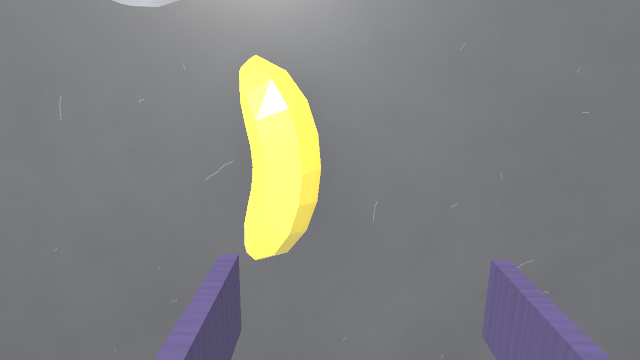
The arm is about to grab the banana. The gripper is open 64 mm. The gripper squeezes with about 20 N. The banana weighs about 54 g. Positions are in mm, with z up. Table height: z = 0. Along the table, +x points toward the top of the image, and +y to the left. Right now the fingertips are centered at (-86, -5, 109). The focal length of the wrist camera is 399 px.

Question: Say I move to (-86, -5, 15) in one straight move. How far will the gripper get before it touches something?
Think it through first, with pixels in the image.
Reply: Path of the gripper's tip: (362, 293) to (346, 195)
Height above the table: 109 mm to 15 mm
After 80 mm, a finger hits the banana at (273, 181).
Answer: About 80 mm
